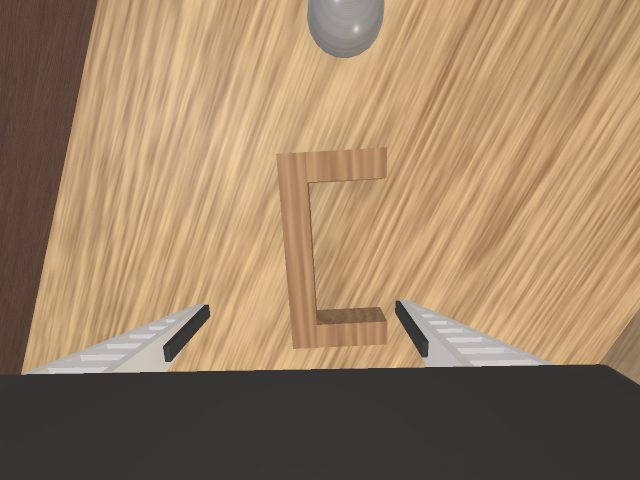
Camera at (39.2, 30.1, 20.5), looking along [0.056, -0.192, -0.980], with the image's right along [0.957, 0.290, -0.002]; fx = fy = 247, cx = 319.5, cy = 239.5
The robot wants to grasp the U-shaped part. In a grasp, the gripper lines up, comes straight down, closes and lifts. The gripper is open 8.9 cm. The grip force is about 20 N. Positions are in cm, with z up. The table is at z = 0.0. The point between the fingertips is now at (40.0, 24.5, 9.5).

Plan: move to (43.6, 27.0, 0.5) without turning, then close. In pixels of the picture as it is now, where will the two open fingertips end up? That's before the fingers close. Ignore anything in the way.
(306, 243) and (414, 241)

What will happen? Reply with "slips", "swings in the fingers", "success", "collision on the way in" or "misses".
collision on the way in
